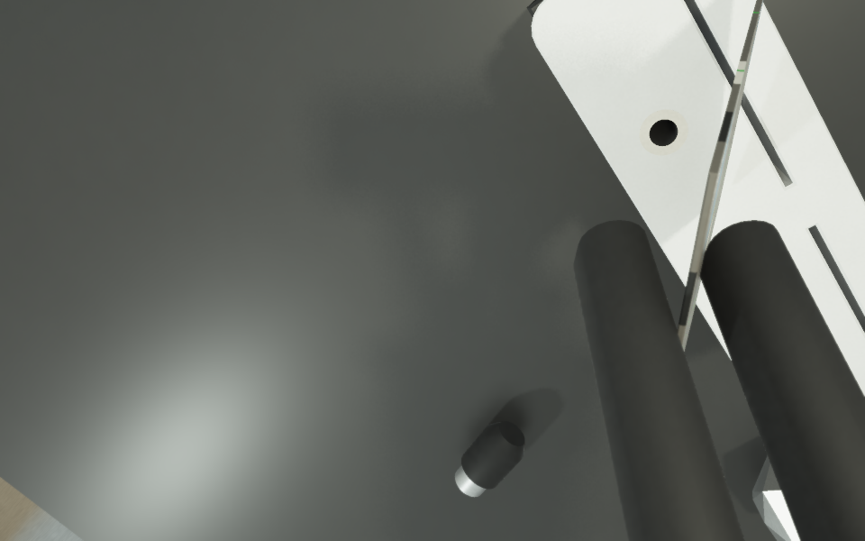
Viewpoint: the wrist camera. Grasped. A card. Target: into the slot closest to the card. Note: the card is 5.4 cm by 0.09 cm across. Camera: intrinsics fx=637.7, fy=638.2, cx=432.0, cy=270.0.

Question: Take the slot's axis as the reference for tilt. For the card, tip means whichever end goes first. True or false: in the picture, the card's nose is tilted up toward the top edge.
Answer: True
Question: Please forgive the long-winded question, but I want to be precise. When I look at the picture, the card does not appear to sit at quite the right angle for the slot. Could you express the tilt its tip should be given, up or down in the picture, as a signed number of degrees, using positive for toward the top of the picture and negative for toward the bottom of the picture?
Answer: -12.4°
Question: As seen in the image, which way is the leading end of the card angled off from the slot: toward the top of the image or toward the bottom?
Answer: top
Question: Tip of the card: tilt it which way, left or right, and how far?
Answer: 14.5° to the left
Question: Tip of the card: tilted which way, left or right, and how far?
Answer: 14.5° to the right
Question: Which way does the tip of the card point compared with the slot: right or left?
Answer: Right
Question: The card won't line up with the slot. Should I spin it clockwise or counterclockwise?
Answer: Spin it 35.1° counterclockwise.
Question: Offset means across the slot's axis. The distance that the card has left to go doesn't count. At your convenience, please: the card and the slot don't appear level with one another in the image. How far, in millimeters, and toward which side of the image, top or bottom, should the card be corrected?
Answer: Toward the top, 1 mm
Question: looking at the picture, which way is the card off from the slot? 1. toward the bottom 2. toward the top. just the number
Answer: 1
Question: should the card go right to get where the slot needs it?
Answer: yes
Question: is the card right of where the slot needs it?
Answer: no
